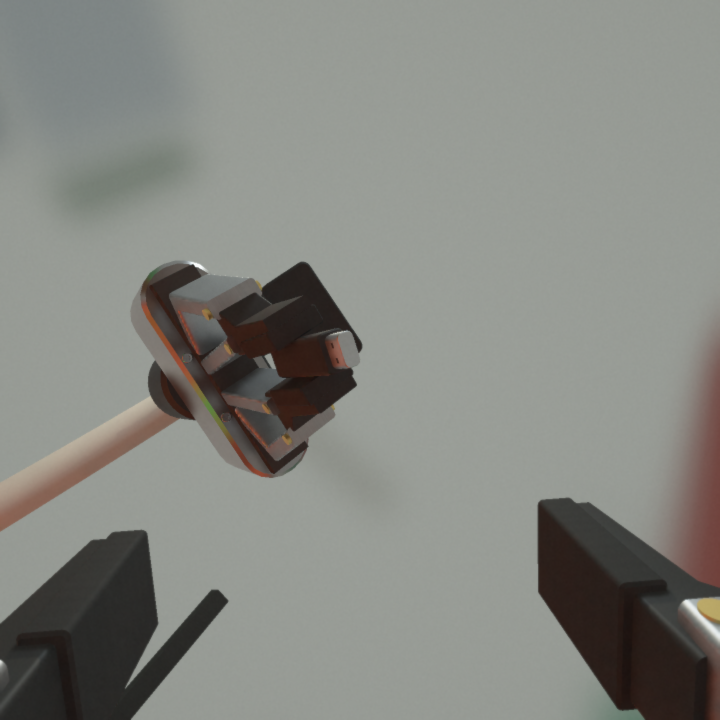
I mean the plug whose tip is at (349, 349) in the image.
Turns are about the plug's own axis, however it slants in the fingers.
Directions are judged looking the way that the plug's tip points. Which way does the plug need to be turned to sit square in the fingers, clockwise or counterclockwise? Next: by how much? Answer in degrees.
13° clockwise
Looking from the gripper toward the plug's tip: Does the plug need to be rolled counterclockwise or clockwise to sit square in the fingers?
clockwise
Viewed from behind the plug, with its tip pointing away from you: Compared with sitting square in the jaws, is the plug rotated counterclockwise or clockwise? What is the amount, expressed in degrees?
13° counterclockwise
